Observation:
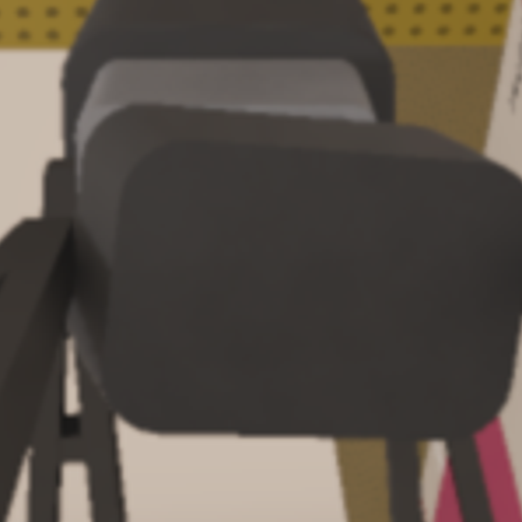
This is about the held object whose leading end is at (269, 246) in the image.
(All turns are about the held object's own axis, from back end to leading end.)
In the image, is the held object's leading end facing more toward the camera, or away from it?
away
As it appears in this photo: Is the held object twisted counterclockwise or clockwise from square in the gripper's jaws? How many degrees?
7° clockwise
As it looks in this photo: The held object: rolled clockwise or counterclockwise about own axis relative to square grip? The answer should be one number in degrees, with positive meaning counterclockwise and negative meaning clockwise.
-7
